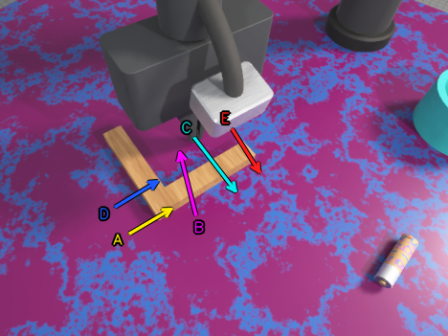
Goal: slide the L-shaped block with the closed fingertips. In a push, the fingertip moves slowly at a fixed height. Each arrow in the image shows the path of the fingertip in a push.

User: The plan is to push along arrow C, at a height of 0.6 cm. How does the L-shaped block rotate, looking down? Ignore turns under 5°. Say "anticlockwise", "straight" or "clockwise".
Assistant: clockwise

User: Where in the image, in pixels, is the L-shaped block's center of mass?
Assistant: (172, 171)

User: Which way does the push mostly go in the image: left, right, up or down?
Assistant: down

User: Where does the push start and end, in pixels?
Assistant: From (194, 138) to (235, 190)
